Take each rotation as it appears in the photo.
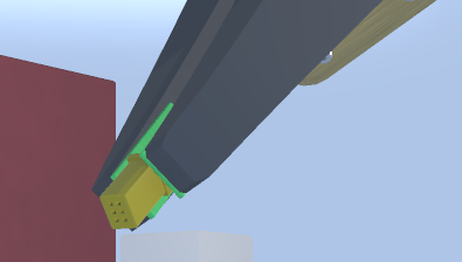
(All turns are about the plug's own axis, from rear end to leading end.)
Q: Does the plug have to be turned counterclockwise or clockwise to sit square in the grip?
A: Counterclockwise
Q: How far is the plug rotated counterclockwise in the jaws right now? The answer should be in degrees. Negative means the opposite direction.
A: -27
